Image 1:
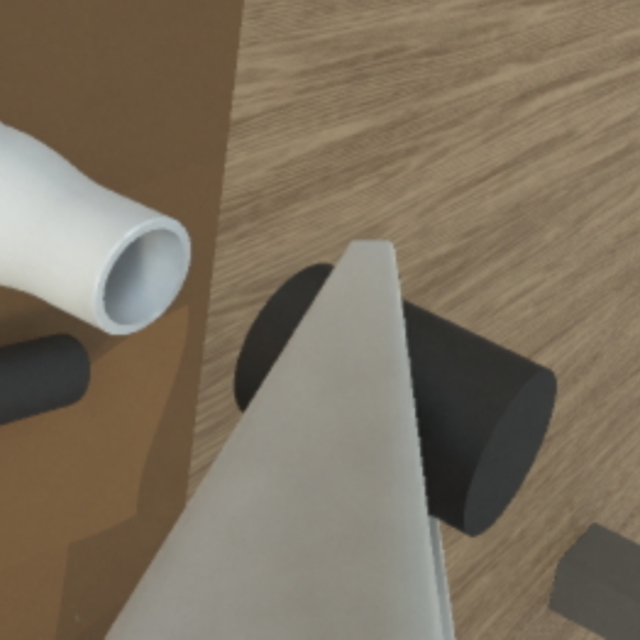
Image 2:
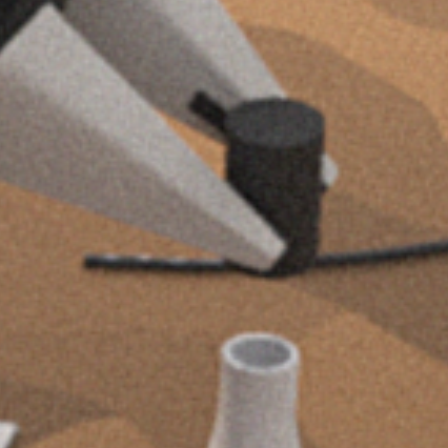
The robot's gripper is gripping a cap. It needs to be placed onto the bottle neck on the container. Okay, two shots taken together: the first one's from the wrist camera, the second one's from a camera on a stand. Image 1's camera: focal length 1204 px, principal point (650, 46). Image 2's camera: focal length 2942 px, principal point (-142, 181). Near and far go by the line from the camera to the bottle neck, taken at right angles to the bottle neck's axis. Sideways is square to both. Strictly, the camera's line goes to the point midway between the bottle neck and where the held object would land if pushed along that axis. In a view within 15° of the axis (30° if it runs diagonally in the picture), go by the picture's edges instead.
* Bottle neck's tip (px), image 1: (145, 276)
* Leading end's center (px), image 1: (289, 338)
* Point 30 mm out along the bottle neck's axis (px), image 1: (352, 377)
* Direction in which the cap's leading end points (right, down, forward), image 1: [-0.89, -0.33, 0.31]
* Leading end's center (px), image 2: (270, 254)
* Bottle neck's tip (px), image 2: (260, 352)
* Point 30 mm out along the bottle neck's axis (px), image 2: (268, 211)
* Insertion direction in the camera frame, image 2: [0.01, 0.89, 0.46]
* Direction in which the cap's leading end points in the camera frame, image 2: [0.04, 0.85, 0.52]
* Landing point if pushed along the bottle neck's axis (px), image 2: (264, 352)
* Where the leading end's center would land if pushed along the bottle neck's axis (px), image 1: (148, 270)
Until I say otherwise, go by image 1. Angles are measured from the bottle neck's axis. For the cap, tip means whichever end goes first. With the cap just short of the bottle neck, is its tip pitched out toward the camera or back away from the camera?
Out toward the camera
